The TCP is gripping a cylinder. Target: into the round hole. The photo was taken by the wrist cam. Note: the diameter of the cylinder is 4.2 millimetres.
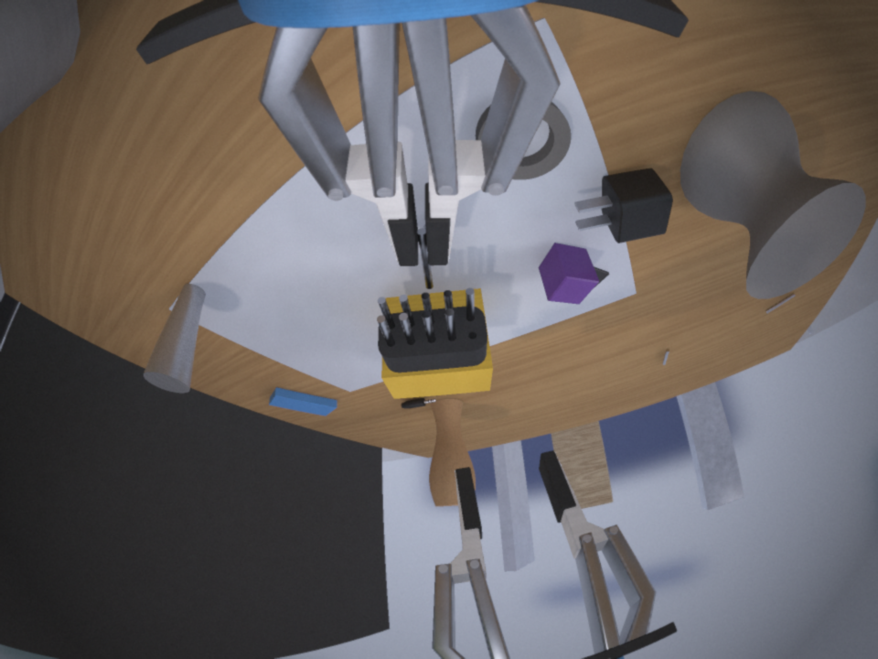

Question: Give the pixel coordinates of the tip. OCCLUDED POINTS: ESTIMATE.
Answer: (429, 286)
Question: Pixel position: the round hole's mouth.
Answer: (472, 335)
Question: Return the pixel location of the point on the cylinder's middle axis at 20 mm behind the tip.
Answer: (426, 262)
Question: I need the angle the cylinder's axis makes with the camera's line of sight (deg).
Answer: 36 deg
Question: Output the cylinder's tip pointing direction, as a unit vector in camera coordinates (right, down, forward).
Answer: [0.06, 0.49, 0.87]
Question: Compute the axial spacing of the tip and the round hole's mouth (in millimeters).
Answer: 10.3 mm
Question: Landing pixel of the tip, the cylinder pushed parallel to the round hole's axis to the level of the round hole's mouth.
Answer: (431, 297)
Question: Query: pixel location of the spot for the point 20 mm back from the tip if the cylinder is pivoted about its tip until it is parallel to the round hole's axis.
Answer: (425, 262)
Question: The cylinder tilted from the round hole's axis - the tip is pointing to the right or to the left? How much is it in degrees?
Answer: Left, 1 deg
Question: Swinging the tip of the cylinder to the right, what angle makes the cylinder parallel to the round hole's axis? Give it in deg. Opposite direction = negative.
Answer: 1
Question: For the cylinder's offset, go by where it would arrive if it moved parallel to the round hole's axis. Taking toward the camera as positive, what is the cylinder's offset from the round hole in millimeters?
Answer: -27.1 mm
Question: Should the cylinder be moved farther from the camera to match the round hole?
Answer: No
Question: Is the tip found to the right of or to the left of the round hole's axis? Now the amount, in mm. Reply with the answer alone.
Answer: Left, 20.2 mm
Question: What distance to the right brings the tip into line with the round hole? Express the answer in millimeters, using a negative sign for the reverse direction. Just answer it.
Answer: 20.2
